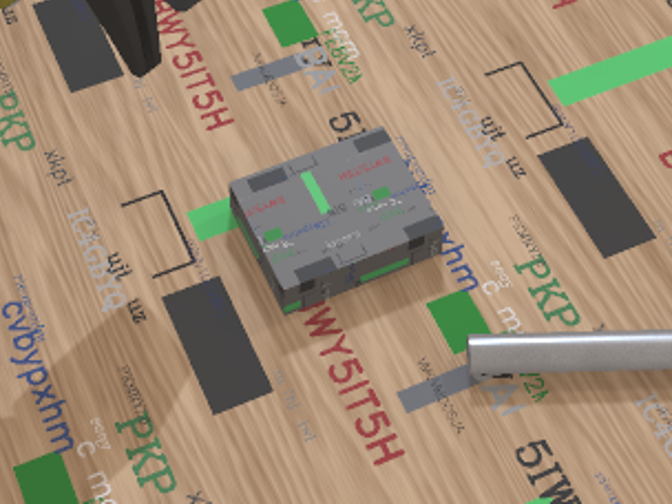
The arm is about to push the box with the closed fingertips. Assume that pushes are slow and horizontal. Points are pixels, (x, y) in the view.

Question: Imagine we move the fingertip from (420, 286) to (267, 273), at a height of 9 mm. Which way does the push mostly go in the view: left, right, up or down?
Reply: left

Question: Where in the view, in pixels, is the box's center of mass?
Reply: (335, 218)

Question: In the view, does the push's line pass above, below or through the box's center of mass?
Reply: Below it

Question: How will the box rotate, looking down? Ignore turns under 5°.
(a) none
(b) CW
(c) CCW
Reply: b
